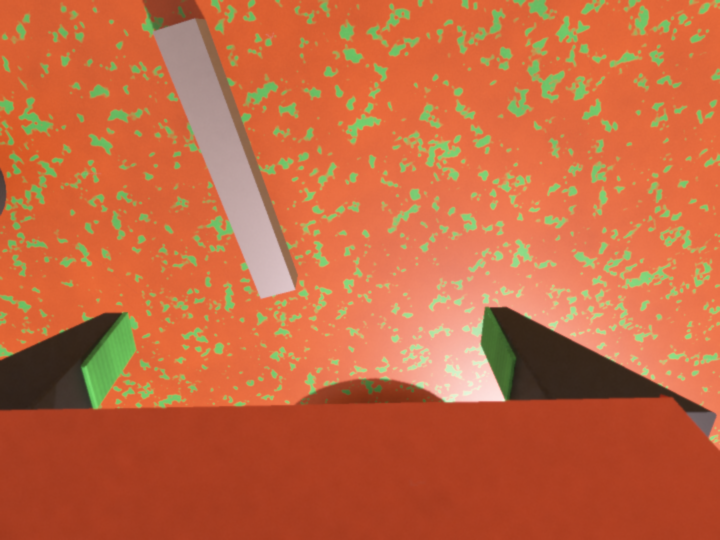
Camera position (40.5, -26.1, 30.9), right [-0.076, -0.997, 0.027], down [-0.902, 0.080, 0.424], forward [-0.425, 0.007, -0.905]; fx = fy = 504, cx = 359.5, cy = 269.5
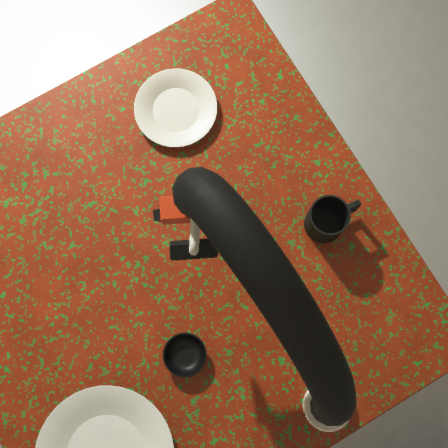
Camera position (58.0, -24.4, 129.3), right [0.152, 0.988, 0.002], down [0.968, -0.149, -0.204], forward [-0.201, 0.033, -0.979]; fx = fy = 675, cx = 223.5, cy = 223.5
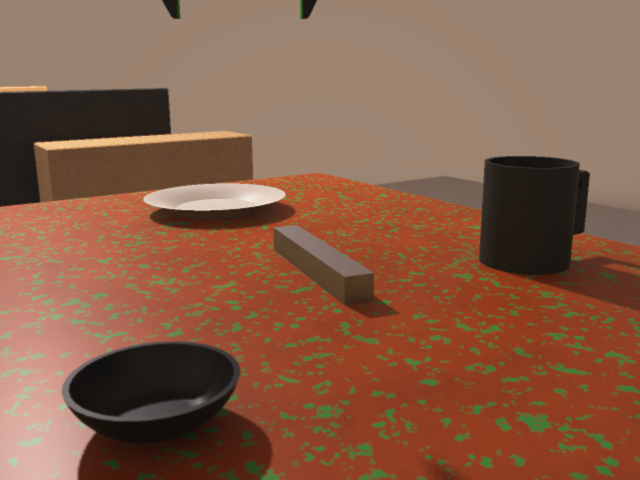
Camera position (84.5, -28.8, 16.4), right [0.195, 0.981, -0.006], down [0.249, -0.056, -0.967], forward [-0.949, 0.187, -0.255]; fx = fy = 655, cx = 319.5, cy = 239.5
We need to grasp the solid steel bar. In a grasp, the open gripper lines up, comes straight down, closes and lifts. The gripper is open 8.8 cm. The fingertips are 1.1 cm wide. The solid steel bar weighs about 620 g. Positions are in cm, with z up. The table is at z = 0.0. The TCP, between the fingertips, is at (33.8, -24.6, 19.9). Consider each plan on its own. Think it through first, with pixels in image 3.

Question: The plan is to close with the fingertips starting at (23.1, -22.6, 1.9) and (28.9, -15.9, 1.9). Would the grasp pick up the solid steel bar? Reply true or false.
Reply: Open fingertips: (259, 224) and (339, 234)
Their height above the table: 1.9 cm
Way in: clear.
The fingers overlap it by 0.3 cm from their tips.
They meet a corner or a slope.
That's too steep for friction to hold.
Answer: false

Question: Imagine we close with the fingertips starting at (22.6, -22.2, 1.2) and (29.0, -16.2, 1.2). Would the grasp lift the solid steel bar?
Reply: Open fingertips: (262, 228) and (337, 242)
Their height above the table: 1.2 cm
Way in: clear.
The fingers overlap it by 0.9 cm from their tips.
They meet a corner or a slope.
That's too steep for friction to hold.
Answer: No
